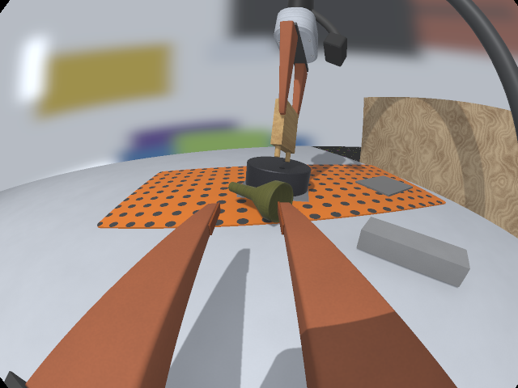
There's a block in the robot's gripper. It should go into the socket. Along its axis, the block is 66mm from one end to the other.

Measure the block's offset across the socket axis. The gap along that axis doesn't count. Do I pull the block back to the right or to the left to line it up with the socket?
right
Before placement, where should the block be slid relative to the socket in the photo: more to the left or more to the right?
It should be slid more to the right.
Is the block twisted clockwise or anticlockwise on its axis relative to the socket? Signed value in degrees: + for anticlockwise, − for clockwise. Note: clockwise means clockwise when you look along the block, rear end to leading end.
-15
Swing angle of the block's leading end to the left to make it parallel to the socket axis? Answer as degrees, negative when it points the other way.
1
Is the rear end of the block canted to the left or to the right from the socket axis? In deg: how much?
left, 1°
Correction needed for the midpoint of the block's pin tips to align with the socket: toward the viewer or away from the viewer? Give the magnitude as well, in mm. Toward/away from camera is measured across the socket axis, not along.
Unclear from this view: somewhere between 1 mm toward and 22 mm away. A closer look or another angle would help.
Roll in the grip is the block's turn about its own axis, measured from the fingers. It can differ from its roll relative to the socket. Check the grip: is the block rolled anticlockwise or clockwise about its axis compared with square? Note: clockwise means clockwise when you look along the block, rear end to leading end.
clockwise
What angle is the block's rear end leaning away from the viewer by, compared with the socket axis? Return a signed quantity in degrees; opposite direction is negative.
19
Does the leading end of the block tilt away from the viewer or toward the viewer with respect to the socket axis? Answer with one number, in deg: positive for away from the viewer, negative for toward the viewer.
-19
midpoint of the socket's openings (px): (283, 164)
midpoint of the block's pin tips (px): (282, 159)
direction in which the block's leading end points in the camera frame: [-0.12, 0.99, 0.08]
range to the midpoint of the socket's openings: 25.2 cm
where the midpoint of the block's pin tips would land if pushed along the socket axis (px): (281, 167)
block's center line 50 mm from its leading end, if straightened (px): (287, 117)
